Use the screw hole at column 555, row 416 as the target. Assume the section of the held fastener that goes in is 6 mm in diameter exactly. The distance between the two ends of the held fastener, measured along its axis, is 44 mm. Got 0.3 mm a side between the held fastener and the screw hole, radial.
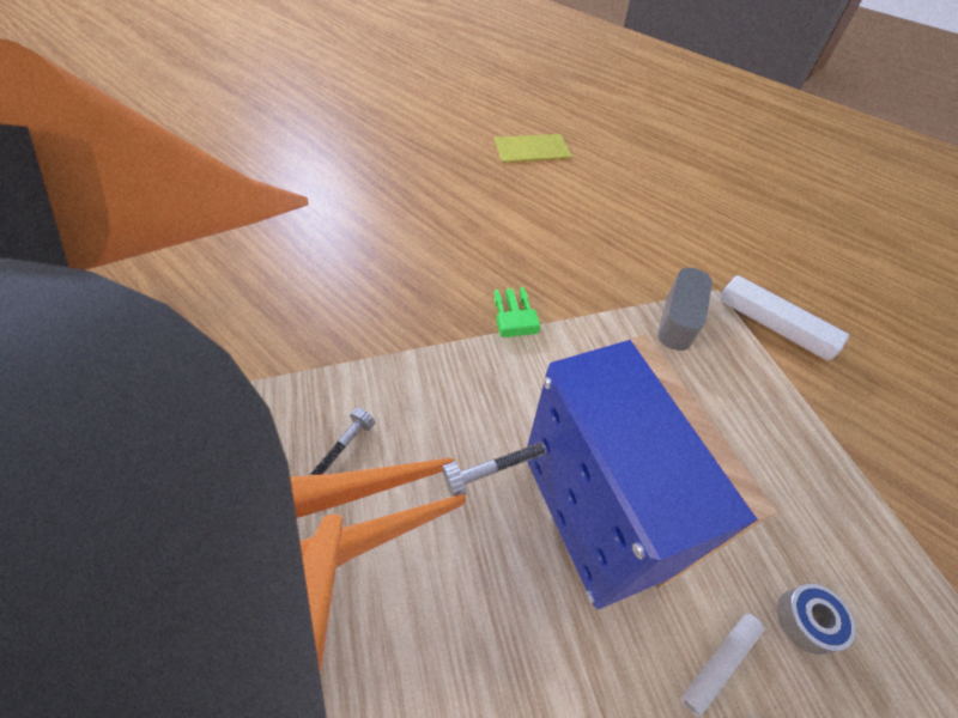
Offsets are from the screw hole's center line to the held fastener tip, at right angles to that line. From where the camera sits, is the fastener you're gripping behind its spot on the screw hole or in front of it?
Behind
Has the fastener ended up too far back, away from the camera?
Yes
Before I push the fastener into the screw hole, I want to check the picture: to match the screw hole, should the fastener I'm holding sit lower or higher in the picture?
higher
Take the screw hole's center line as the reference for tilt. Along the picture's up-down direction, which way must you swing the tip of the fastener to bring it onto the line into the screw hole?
Downward
